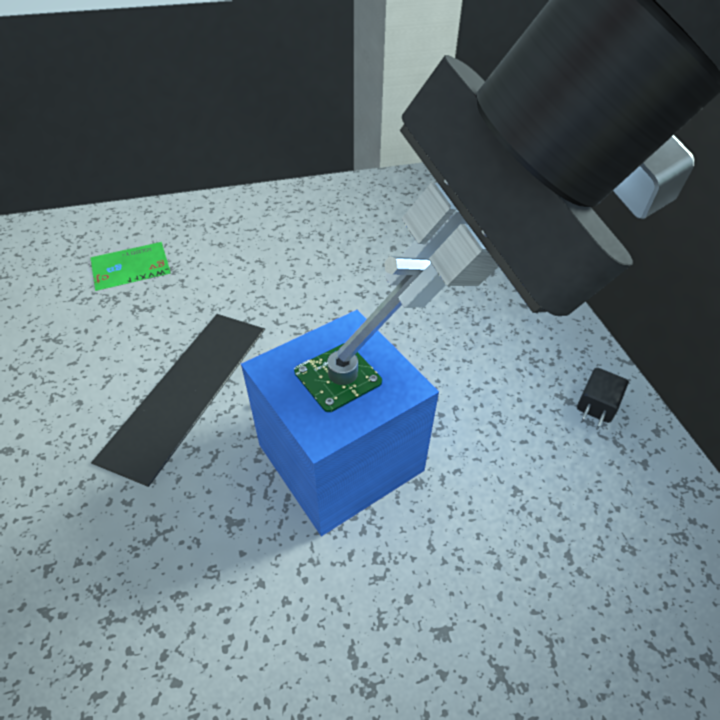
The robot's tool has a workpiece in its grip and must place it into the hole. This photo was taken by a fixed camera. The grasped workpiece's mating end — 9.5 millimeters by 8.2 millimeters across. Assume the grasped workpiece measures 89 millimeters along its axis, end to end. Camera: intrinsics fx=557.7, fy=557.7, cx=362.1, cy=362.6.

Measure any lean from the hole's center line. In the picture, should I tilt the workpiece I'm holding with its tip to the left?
No
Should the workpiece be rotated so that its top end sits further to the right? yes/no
no
